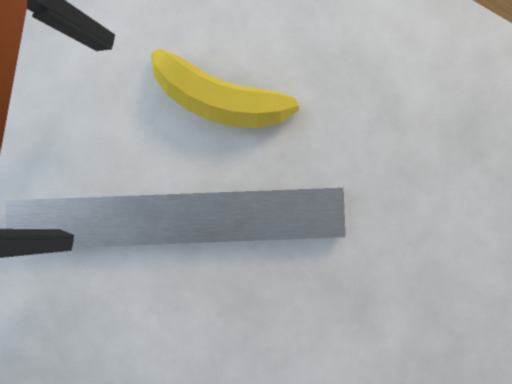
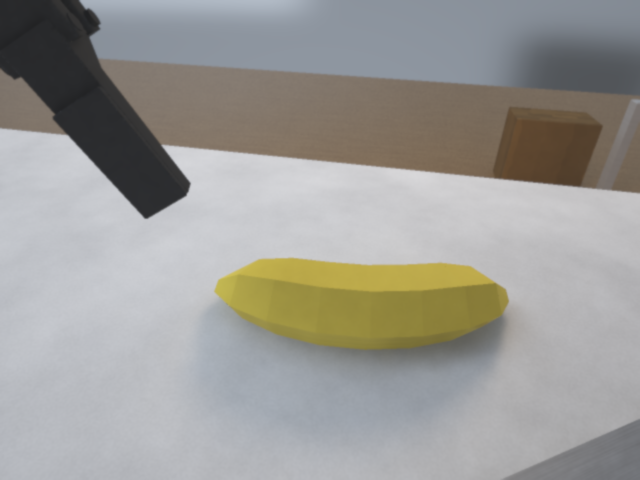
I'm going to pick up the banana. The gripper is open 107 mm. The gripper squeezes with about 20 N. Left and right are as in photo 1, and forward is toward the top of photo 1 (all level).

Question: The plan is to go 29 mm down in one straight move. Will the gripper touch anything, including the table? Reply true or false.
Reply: false
